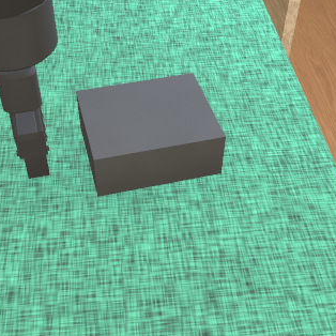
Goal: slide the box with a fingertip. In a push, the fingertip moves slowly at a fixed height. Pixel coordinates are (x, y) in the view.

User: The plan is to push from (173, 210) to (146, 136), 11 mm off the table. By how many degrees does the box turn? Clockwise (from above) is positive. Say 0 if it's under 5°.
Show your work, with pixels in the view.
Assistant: In the view, it goes mostly up.
The center of mass is at (147, 131). Projected to the push's height, it's at (148, 140).
The push's line passes through the center of mass.
Pushing up, through the center of mass, slides it with almost no turn.
Answer: 0
